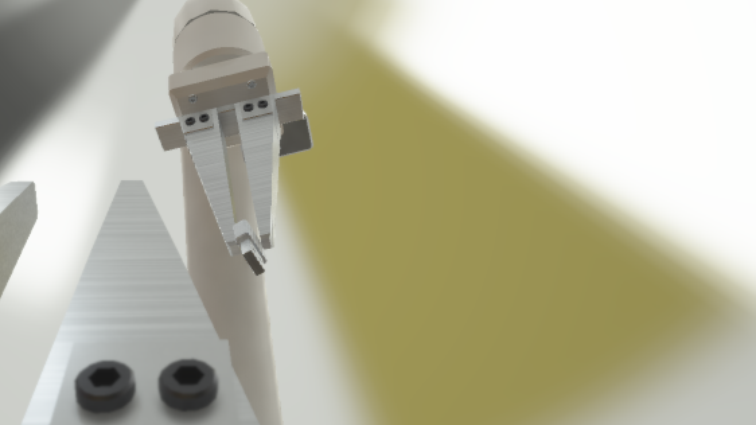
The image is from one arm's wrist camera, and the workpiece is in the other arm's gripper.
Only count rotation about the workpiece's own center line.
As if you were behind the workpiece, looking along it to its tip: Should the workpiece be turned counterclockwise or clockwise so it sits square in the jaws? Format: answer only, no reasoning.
Counterclockwise
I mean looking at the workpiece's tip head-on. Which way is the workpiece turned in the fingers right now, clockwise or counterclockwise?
Counterclockwise
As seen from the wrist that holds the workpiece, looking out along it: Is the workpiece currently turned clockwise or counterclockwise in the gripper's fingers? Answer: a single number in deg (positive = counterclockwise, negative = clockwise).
-18
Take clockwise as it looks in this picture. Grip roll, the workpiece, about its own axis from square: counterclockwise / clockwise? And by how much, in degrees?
18° counterclockwise
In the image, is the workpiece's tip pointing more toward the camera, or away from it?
Toward
